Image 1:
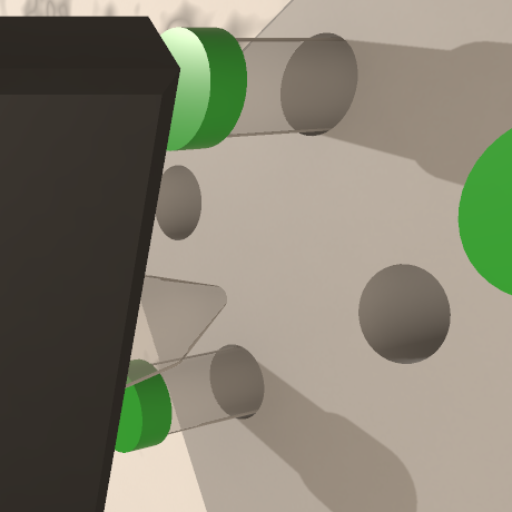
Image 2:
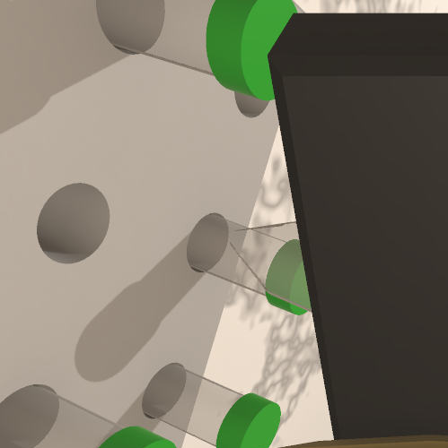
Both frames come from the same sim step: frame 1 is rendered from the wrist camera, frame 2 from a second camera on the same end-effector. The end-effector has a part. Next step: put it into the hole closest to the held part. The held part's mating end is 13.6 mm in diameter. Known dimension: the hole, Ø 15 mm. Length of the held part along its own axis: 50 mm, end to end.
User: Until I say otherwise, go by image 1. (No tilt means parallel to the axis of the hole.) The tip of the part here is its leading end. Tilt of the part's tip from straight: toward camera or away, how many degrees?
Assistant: Away, 1.9°
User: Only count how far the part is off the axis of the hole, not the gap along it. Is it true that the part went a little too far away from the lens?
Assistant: Yes
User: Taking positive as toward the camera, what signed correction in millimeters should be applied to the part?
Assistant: +8.5 mm
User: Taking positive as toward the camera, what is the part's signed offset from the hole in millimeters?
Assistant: -8.5 mm
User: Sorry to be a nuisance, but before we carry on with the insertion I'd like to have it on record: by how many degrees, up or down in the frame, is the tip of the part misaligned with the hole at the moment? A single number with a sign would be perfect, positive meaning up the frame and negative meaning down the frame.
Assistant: +9.6°
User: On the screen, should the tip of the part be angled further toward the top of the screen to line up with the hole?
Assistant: No
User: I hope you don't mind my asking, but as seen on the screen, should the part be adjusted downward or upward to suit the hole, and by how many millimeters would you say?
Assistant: Downward, 7.5 mm
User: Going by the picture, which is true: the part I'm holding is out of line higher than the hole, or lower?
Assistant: higher
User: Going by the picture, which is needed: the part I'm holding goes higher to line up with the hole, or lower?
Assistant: lower
